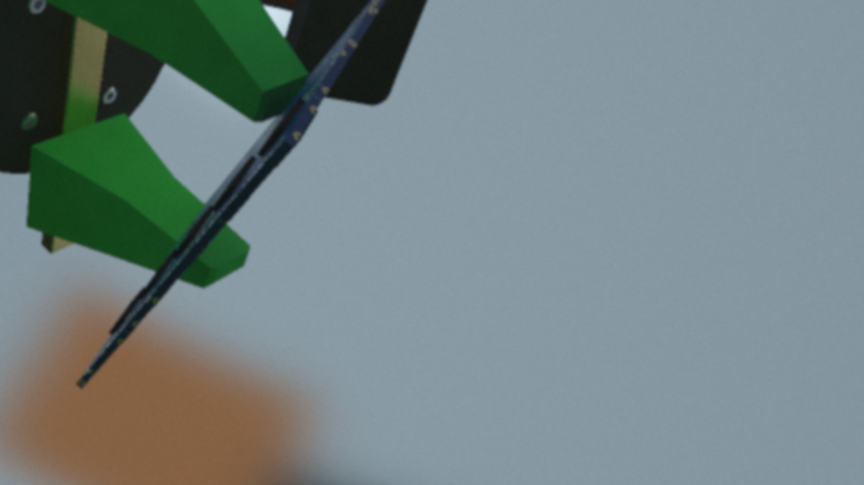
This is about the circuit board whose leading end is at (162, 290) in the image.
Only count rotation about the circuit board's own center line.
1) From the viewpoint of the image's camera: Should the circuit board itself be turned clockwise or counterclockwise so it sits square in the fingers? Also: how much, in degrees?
counterclockwise, 19 degrees
